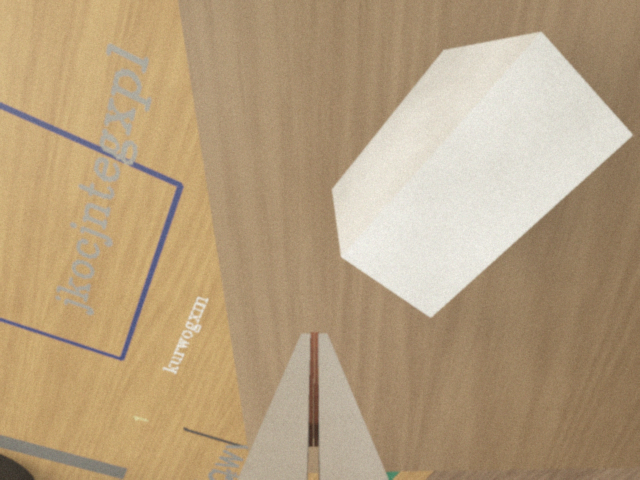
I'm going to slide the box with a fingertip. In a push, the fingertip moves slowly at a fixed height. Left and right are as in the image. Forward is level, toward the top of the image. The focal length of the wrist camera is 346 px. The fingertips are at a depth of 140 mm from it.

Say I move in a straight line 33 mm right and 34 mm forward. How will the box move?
It slides along with almost no turn.

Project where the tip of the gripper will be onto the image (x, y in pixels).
[405, 269]
